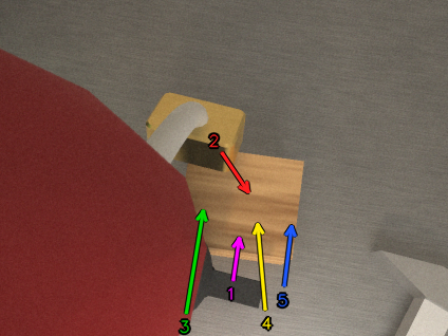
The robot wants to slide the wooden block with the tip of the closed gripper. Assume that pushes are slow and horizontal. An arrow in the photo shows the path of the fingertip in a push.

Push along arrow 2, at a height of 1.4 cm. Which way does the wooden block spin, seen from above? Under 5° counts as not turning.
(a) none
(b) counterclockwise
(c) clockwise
c
